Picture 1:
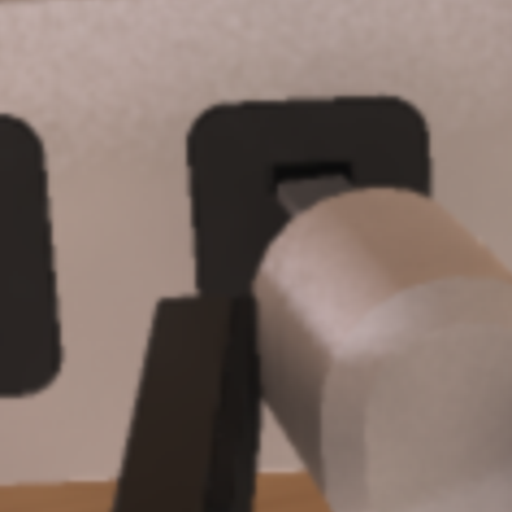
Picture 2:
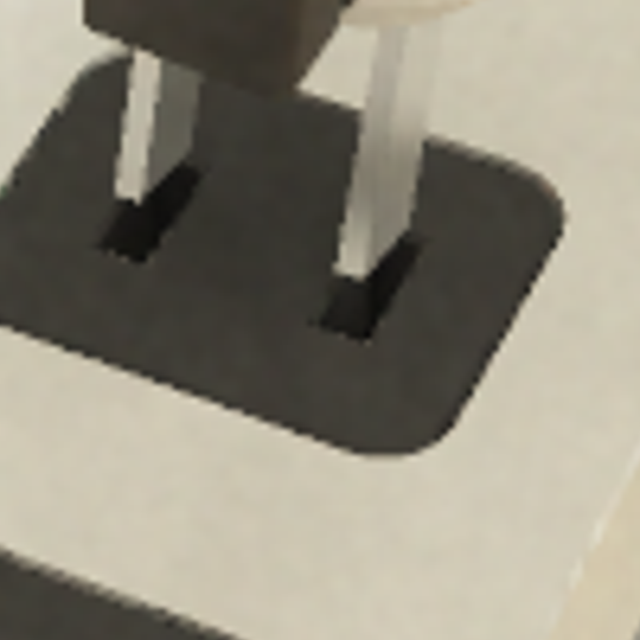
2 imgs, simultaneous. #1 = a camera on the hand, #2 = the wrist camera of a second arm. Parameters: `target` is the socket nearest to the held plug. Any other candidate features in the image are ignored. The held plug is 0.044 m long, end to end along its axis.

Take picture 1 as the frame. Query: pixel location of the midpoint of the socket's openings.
(313,243)

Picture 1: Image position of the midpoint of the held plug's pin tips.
(312,251)

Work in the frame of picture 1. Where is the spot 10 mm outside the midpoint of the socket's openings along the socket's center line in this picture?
(310,282)

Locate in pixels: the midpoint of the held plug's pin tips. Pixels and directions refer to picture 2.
(260,216)

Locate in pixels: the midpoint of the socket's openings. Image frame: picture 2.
(260,242)

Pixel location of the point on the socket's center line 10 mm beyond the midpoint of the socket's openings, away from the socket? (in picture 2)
(266,108)

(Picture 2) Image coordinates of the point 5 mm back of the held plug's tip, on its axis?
(273,134)

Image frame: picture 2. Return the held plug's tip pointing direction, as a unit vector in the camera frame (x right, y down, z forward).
[-0.11, 0.85, 0.52]

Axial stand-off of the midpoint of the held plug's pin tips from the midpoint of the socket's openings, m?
0.0021 m

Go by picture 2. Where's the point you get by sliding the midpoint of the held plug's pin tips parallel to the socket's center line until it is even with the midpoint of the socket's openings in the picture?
(259,243)

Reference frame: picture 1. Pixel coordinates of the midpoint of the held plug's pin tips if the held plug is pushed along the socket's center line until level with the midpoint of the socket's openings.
(312,243)

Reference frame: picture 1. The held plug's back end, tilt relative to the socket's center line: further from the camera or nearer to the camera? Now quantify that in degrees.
3° nearer

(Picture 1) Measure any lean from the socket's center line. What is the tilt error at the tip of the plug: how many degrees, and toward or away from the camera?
3° away from the camera

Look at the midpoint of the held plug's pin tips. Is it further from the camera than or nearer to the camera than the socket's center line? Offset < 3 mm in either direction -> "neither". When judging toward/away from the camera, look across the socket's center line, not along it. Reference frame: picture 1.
neither

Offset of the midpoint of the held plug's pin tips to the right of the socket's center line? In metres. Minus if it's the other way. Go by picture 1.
-0.0001

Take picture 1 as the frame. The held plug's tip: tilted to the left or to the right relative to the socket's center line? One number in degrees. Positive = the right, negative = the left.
-16

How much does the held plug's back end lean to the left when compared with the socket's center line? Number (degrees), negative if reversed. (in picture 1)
-16

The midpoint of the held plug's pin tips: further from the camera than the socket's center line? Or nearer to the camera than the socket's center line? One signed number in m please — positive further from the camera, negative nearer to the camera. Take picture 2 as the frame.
-0.0001
